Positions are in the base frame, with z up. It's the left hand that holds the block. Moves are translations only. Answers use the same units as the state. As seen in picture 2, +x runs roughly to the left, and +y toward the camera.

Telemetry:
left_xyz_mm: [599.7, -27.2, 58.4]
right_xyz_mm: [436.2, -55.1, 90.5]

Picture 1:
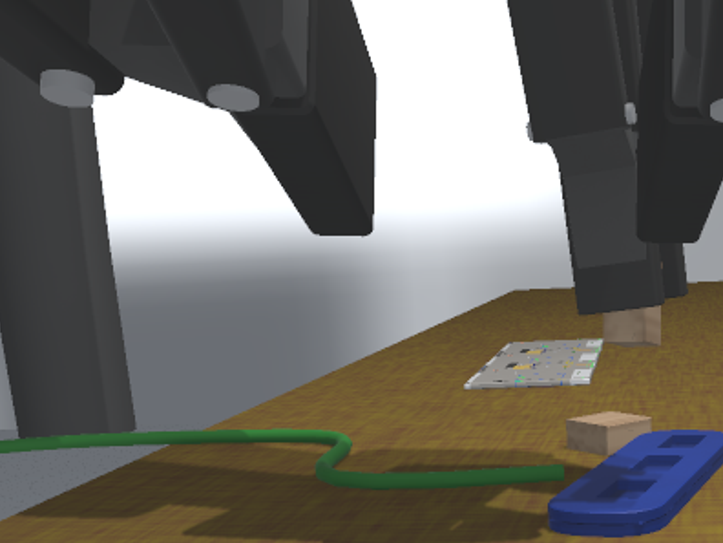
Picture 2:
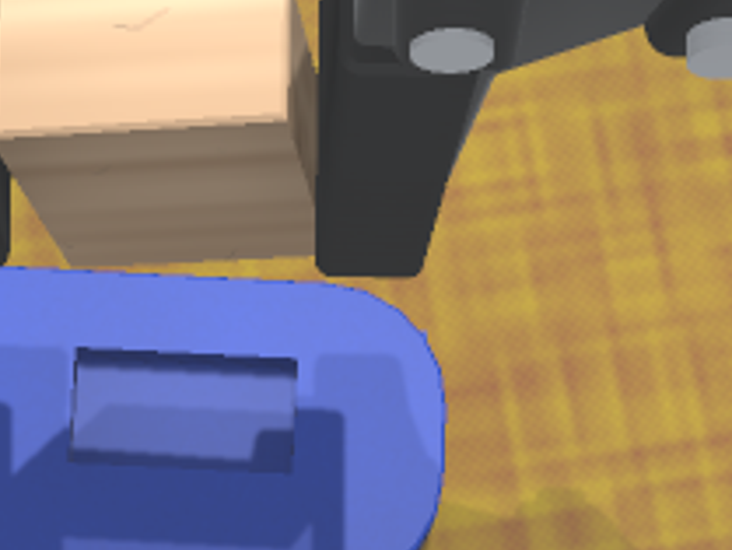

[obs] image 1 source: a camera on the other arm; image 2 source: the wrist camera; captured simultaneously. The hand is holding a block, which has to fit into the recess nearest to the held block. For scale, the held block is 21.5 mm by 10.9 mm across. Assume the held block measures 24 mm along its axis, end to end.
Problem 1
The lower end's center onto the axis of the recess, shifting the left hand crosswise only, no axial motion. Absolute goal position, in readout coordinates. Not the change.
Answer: [602.0, -23.5, 58.4]
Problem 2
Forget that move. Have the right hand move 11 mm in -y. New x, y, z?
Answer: [436.2, -66.1, 90.5]
